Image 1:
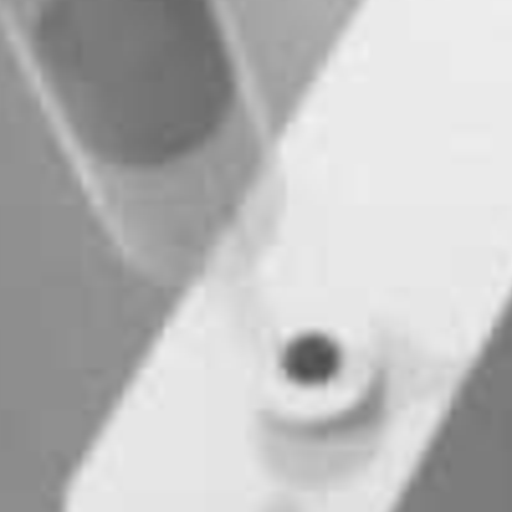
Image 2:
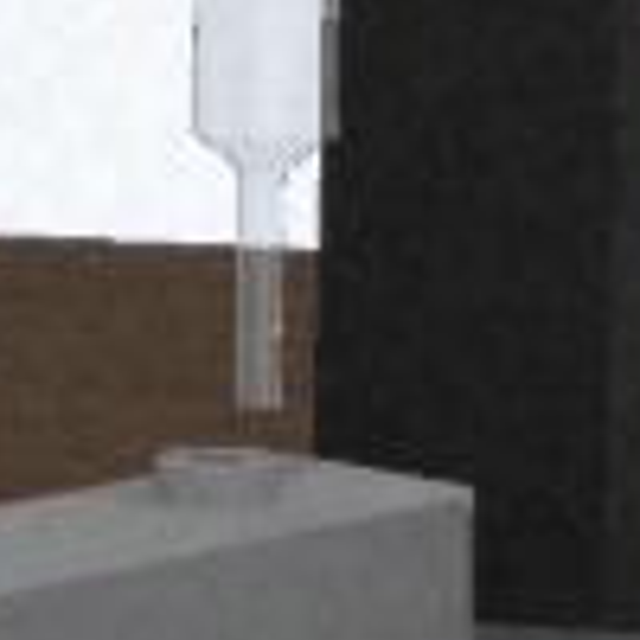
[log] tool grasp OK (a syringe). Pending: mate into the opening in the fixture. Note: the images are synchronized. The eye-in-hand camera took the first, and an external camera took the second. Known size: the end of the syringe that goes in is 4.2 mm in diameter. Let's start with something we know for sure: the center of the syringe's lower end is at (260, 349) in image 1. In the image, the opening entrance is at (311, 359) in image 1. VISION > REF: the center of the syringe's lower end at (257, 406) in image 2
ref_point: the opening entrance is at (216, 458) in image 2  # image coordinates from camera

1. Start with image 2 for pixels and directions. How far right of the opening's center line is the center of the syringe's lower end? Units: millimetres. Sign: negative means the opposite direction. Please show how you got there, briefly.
Lower end at (257, 406), opening at (216, 458)
Gap along the axis ≈ 4.4 mm
Pushed straight in, it lands at (256, 457)
Its miss has a component of 39.5 px right
Scale that way ≈ 11.68 px/mm
Offset = 39.5 / 11.68 = 3.4 mm
Final answer: 3.4
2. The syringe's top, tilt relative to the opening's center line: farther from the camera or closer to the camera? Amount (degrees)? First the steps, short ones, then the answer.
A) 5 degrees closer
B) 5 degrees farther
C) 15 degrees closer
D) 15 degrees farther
If it were straight, the syringe would be seen about 80° from end-on
It's seen about 85° from end-on
Its top leans 85 - 80 = 5° farther from the camera, so its lower end points closer to the camera
Final answer: B
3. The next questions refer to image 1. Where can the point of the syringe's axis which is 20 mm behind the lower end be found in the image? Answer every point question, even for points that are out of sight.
(207, 226)
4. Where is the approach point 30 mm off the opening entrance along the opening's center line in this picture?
(231, 138)
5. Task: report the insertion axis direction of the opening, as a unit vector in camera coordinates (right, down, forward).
[0.14, 0.39, 0.91]
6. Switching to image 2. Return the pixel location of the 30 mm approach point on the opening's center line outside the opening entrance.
(223, 109)
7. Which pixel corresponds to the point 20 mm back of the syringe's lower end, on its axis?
(262, 172)
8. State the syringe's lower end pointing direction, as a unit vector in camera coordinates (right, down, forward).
[-0.02, 1.00, -0.03]
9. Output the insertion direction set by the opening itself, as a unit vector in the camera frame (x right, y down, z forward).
[-0.02, 1.00, 0.06]
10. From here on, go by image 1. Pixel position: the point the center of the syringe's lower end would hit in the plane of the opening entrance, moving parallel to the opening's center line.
(271, 377)
